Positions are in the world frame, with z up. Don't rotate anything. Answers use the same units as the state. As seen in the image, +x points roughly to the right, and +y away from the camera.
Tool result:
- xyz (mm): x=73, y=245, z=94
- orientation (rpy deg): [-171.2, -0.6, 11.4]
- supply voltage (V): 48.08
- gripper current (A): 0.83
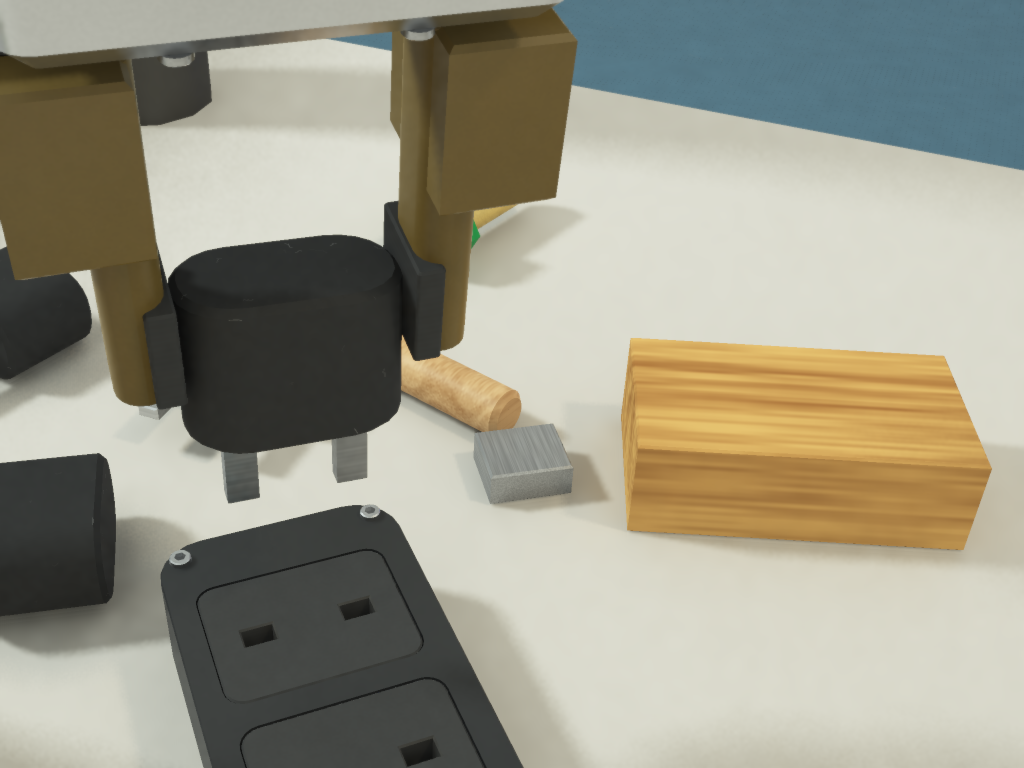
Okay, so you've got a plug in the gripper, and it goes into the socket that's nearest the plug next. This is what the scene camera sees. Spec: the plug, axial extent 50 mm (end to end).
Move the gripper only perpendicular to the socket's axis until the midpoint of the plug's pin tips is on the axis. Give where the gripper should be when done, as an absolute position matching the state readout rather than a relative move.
x=73, y=243, z=94
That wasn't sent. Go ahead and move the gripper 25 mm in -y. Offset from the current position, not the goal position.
x=0, y=-25, z=0
